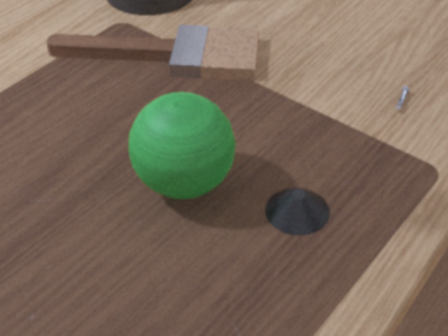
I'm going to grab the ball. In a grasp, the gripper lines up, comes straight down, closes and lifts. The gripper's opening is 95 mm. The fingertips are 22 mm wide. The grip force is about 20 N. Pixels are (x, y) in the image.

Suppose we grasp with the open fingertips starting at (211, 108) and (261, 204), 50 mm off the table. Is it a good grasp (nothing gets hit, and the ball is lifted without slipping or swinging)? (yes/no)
no
